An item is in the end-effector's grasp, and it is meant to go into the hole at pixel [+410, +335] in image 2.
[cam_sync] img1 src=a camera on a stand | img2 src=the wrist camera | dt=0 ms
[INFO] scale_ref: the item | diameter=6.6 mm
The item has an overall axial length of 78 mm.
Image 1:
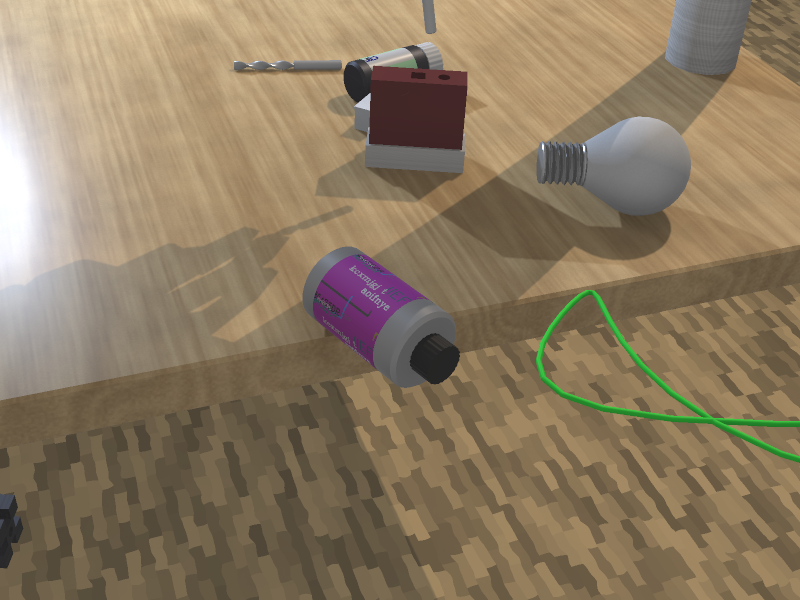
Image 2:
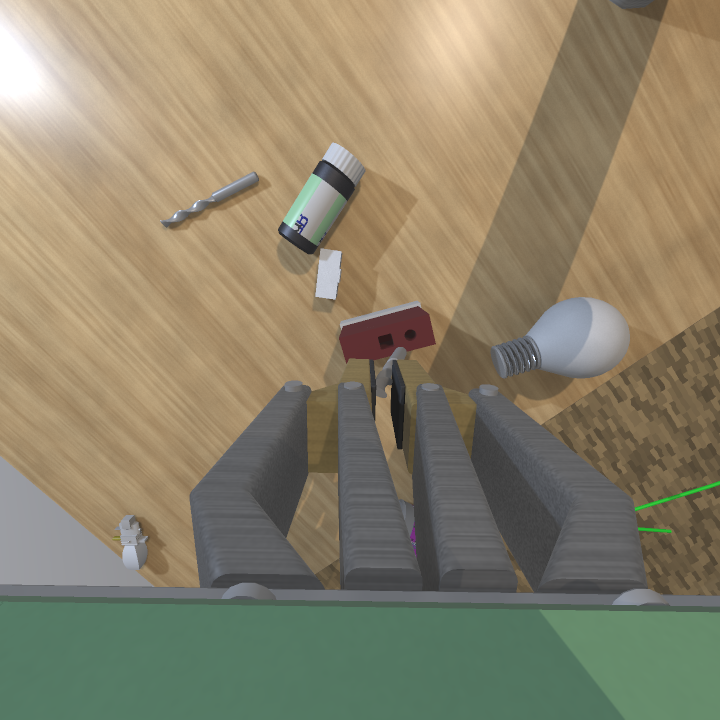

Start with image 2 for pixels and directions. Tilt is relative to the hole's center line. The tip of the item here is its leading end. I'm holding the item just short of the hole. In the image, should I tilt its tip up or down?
Up
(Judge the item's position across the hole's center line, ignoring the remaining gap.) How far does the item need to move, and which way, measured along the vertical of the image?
4 mm toward the top
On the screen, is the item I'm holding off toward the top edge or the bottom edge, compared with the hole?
bottom
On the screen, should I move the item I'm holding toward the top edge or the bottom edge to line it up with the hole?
top
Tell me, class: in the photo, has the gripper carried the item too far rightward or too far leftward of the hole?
It has carried it too far leftward.
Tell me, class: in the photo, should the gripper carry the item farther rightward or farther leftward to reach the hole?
It should carry it farther rightward.
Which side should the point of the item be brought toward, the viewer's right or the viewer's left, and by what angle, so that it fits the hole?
The viewer's left, 11°
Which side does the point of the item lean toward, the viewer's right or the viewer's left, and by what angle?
The viewer's right, 11°
